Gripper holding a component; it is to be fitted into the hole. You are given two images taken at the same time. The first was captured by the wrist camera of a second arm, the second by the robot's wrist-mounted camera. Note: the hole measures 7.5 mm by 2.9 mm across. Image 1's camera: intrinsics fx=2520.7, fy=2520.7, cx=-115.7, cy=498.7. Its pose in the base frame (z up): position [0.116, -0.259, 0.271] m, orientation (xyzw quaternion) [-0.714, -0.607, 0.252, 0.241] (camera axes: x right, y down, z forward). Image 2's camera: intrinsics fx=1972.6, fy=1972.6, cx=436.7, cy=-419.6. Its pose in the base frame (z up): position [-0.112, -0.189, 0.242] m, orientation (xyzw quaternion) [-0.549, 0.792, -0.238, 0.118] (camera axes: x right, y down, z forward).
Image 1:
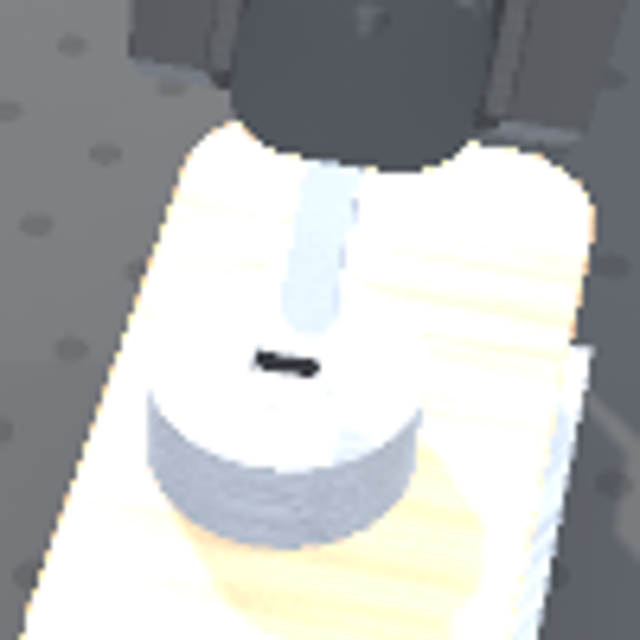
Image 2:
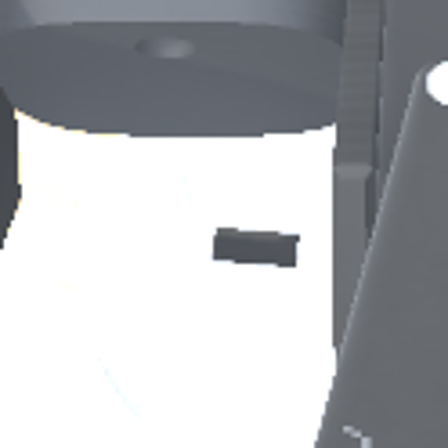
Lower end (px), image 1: [308, 326]
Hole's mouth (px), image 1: [285, 364]
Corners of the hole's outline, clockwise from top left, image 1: [256, 349], [321, 361], [316, 379], [250, 367]
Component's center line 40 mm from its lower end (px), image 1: [361, 54]
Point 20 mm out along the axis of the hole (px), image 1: [295, 236]
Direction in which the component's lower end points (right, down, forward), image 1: [0.00, 0.61, 0.79]
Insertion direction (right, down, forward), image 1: [0.07, 0.65, 0.76]
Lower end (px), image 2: [229, 208]
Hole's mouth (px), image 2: [255, 247]
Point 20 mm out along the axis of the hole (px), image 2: [254, 193]
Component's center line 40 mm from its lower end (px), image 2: [177, 51]
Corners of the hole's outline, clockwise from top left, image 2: [215, 226], [299, 233], [296, 268], [211, 261]
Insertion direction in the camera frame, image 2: [-0.08, 0.51, 0.86]
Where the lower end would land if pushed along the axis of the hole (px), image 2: [230, 229]
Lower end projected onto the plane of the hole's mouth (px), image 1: [303, 376]
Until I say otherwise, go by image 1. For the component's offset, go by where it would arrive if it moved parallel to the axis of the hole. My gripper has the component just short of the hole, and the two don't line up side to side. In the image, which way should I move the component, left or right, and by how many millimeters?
Left, 2.1 mm
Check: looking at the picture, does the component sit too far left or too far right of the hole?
Too far right
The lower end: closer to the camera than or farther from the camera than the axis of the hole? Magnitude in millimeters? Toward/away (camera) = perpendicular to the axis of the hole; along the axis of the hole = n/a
Closer, 1.6 mm
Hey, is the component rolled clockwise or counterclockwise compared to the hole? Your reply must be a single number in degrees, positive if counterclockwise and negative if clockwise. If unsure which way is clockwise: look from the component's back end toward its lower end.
3.7
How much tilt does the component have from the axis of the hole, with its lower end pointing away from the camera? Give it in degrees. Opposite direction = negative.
2.2
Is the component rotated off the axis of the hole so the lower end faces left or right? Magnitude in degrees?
Left, 4.2°
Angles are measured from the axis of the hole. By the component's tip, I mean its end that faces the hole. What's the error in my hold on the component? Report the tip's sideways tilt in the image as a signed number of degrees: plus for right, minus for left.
-4.2°
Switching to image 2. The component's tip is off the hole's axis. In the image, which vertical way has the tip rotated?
Down
